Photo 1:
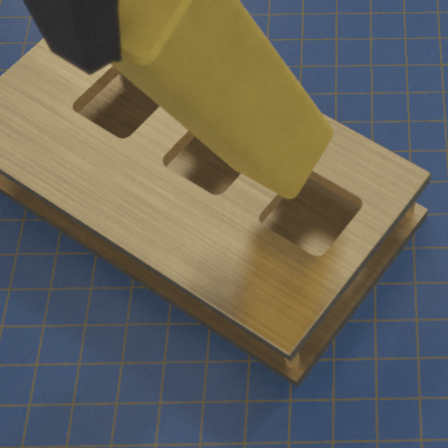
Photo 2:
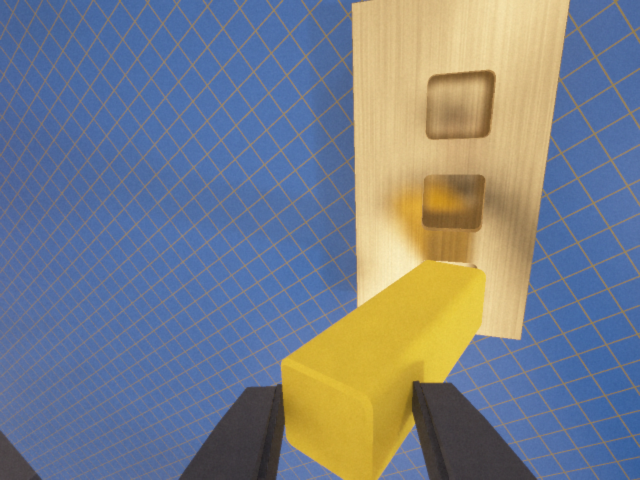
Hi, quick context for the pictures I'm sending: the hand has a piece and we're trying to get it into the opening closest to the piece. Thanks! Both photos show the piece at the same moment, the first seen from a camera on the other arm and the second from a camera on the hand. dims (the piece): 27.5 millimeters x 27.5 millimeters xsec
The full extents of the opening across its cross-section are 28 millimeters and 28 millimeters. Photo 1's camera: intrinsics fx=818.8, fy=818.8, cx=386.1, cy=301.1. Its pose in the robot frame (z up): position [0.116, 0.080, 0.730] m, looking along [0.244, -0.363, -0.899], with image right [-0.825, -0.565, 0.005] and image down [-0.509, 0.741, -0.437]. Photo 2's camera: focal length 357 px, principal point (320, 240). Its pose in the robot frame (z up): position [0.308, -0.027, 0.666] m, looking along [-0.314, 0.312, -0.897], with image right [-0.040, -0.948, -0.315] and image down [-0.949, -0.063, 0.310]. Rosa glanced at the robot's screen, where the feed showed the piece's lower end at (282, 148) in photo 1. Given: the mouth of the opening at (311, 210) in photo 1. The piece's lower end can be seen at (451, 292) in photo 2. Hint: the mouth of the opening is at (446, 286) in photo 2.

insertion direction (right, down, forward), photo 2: [0.32, -0.31, 0.90]
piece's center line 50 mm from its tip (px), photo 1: (218, 80)
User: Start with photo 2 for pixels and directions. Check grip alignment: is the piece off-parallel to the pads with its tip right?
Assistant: yes
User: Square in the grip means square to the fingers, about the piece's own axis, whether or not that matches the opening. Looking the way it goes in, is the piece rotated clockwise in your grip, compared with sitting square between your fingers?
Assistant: Yes
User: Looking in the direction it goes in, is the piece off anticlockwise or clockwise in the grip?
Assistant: clockwise
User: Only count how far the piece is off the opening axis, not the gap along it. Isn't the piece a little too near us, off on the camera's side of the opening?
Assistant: Yes
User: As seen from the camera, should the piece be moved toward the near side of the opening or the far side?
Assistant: far
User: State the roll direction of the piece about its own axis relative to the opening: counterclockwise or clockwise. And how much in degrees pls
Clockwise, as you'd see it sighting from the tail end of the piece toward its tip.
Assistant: counterclockwise, 0.4°
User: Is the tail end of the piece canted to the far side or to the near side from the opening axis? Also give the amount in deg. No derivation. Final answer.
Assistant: near side, 4.3°
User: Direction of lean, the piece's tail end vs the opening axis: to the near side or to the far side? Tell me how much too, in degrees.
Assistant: near side, 4.3°
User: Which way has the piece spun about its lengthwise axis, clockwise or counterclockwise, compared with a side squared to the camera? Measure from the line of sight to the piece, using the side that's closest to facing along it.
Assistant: counterclockwise
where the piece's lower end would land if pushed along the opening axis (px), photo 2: (450, 269)
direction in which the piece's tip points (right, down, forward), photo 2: [0.62, -0.23, 0.75]
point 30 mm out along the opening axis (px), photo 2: (447, 315)
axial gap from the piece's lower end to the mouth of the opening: 27 mm
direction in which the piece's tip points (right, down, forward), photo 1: [0.22, 0.19, 0.96]
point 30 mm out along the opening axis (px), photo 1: (303, 160)
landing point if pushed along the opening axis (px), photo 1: (290, 194)
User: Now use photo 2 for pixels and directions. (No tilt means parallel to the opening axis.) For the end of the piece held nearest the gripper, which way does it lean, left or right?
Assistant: left
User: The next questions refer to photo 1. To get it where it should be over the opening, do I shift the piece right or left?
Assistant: right
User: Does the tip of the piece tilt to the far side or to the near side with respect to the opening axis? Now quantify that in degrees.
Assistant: far side, 12.4°
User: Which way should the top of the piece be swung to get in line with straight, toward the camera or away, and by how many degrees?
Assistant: Away from the camera, 12.4°
